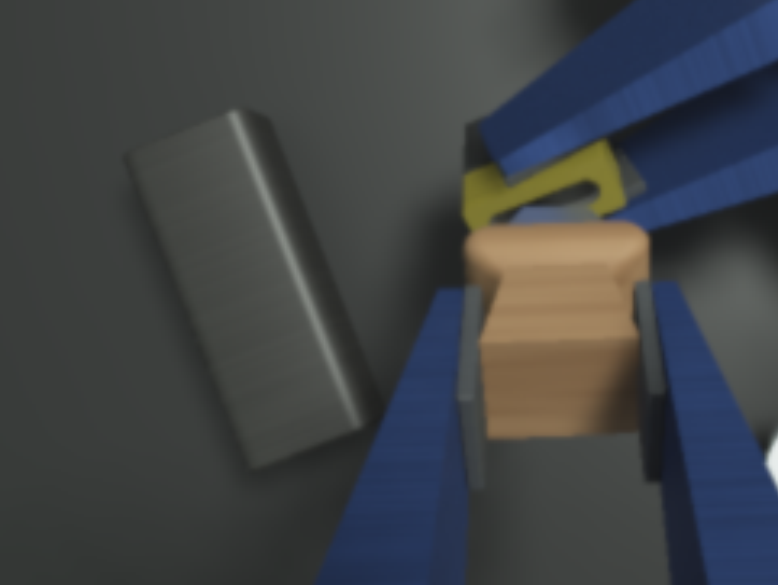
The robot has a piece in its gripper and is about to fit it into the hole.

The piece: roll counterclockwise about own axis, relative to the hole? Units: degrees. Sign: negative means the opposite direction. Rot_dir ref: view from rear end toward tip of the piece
-21
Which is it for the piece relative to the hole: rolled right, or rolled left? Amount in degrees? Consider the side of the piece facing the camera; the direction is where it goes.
21° right
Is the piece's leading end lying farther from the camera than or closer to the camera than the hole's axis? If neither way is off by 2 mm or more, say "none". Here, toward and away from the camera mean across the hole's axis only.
closer
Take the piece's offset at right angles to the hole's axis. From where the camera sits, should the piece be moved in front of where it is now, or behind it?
behind
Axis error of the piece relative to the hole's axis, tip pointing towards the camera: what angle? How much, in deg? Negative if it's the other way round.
1
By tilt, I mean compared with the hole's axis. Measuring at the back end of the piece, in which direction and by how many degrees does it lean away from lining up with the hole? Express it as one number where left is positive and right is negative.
+2°
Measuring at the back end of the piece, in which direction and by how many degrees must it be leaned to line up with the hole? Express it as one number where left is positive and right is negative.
-2°
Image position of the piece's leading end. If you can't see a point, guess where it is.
(555, 210)
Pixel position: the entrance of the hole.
(544, 208)
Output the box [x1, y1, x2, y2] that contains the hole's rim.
[491, 181, 597, 234]
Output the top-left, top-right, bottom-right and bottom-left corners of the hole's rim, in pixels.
(491, 220), (590, 181), (597, 196), (500, 234)
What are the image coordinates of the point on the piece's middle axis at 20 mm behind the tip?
(557, 282)
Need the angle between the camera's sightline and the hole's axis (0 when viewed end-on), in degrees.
33
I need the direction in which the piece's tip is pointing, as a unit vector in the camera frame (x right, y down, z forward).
[-0.04, -0.60, 0.80]
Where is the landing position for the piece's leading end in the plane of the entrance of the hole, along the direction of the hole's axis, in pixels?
(553, 191)
